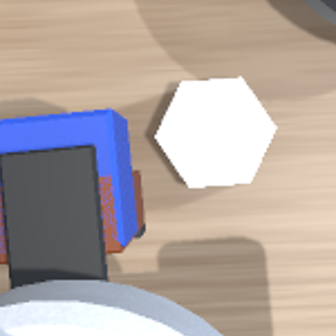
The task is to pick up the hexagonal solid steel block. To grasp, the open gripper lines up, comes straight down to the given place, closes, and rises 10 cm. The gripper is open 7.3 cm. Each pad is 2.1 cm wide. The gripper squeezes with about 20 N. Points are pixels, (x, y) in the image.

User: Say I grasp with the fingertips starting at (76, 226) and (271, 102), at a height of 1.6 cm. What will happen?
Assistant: It's held firmly, and lifts cleanly.
